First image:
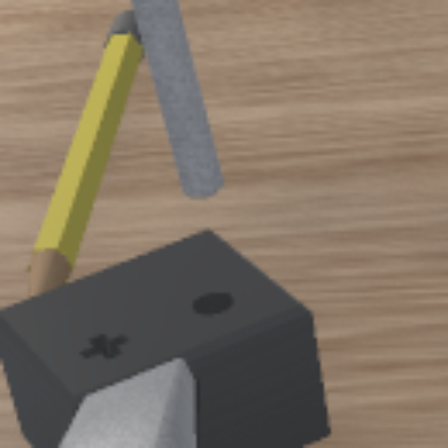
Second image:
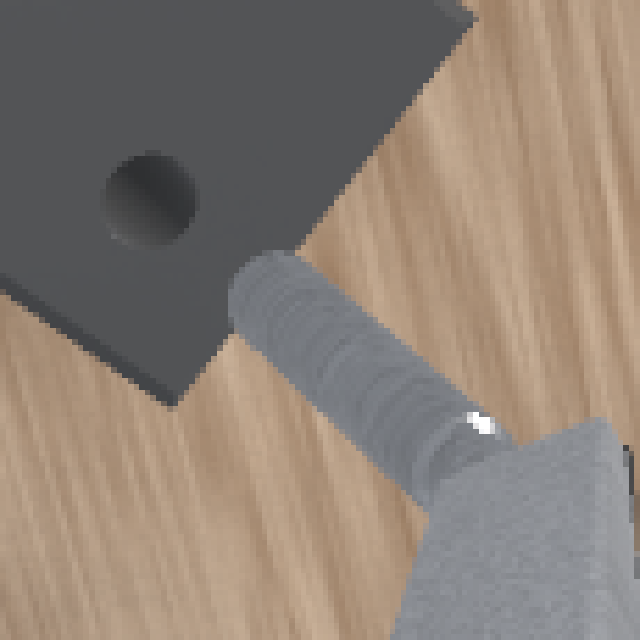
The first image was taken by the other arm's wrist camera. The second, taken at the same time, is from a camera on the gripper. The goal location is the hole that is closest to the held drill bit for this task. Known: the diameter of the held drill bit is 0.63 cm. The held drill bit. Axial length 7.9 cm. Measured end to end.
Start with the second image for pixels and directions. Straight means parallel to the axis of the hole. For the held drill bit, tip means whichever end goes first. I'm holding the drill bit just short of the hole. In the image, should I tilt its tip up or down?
Up
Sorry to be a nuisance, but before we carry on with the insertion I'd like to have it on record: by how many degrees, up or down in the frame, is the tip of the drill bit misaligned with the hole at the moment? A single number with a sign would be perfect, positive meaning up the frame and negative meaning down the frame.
-3.4°
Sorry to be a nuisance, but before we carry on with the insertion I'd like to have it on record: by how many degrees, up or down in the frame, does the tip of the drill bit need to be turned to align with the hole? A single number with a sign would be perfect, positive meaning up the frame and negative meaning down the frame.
+3.4°
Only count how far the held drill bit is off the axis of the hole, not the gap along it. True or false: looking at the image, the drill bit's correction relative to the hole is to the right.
False
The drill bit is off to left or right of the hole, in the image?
Right
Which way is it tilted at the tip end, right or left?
right
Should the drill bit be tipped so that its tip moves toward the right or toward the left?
Its tip should move toward the left.
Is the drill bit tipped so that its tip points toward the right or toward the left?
Its tip points toward the right.
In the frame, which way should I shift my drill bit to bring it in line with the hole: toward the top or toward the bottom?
top
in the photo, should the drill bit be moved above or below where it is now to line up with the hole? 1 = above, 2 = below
1
